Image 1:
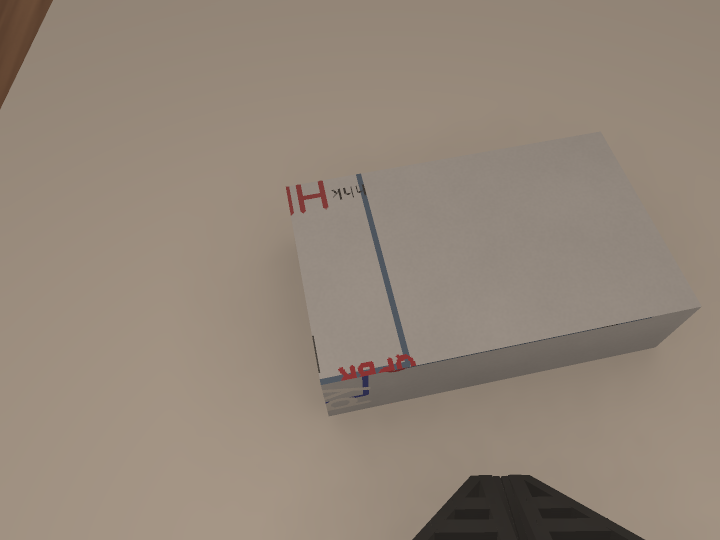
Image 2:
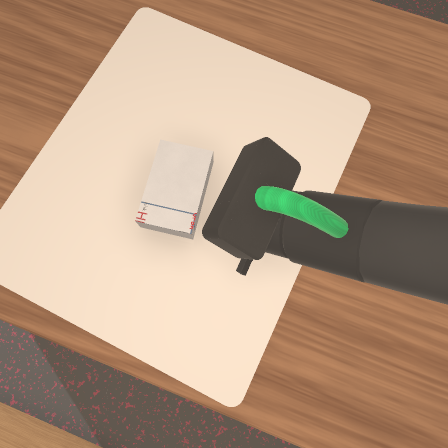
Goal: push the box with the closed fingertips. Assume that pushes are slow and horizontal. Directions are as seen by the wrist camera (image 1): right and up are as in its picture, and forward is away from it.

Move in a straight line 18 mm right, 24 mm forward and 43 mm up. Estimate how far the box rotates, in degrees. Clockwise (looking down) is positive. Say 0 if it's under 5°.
-20

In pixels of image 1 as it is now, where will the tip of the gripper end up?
(544, 285)

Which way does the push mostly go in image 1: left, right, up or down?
up

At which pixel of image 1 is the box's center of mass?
(471, 267)

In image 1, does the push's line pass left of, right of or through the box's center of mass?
Right of it
